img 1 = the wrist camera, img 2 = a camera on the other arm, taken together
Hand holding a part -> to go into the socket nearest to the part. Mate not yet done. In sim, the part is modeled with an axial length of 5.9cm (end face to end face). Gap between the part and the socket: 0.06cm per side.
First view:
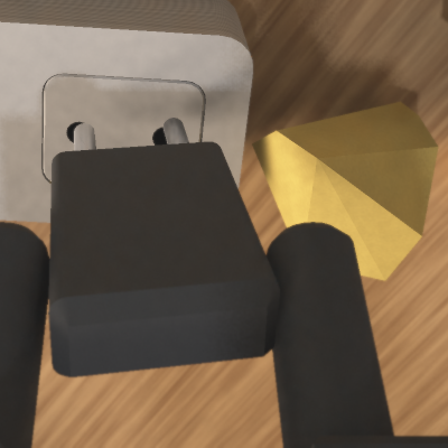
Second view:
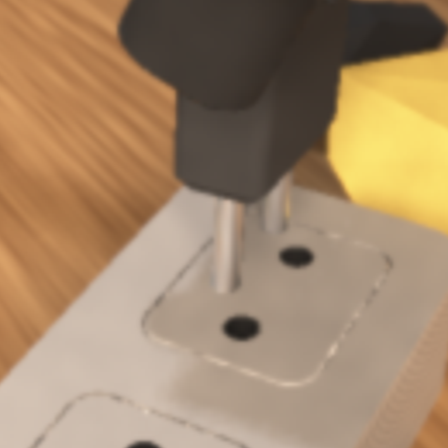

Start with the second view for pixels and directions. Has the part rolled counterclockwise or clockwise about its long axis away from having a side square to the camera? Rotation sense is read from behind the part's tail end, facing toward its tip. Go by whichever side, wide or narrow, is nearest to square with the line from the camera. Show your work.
Across its tip, its midline runs from (237, 253) to (262, 260)
Square to the camera, that would run from (236, 256) to (263, 258)
So it's rolled about 20° clockwise
=> Clockwise

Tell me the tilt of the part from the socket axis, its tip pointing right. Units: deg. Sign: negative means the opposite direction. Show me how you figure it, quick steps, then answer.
Tip at (250, 257)
20 mm back along its center line: (259, 138)
If it were straight, that would be at (252, 146)
The difference has a component of 7.2 px right
At about 7.07 px/mm, that's 7.2 / 7.07 = 1.0 mm
Its tail end leans asin(1.0 / 20) = 3° that way, so its tip points left
=> -3

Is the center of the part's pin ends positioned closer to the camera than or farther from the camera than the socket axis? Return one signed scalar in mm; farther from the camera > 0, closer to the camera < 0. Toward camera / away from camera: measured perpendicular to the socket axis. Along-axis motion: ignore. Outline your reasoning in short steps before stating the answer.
The second view: tip at (250, 257), socket at (270, 291)
The first view: tip at (128, 128), socket at (122, 135)
Let g be the gap along the axis, d the offset away from the second view's camera, and s the offset to the right in the second view
s ≈ -3.1 mm
In the second view it looks 5.0 mm out along the axis: 0.77 g + 0.64 d + 0.01 s = 5.0
In the first view it looks 1.3 mm across the axis (right is positive): 0.89 d + 0.46 s = 1.3
Solving: g = 4.0 mm, d = 3.1 mm
=> 3.1

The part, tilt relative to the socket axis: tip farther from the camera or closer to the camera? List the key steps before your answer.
If it were straight, the part would be seen about 52° from end-on
It's seen about 59° from end-on
Its tail end leans 59 - 52 = 7° farther from the camera, so its tip points closer to the camera
=> Closer

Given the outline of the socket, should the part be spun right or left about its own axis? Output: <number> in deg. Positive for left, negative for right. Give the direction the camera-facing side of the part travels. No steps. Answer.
4

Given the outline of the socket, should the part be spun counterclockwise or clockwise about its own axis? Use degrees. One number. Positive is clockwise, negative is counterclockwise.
4
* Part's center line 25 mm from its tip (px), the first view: (141, 196)
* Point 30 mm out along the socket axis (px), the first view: (114, 219)
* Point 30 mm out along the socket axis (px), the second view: (275, 123)
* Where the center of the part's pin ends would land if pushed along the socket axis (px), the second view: (249, 277)
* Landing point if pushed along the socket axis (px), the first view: (129, 119)

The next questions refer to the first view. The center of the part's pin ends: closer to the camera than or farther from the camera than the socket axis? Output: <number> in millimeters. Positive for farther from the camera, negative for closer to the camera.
-4.2

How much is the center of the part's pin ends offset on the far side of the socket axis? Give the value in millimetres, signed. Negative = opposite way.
-4.2
